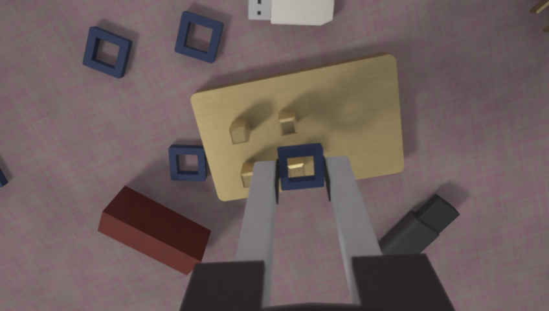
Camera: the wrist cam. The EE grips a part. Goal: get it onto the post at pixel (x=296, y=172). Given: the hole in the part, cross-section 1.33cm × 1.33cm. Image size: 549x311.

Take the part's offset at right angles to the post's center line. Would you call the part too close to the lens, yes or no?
Yes
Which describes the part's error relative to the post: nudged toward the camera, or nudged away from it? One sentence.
It's nudged toward the camera.
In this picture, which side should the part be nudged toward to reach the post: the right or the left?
It should be nudged toward the left.
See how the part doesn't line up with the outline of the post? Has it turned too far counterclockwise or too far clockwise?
clockwise
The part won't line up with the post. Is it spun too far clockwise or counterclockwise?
It's spun 6° too far clockwise.
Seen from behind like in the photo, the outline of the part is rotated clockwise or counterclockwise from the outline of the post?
clockwise
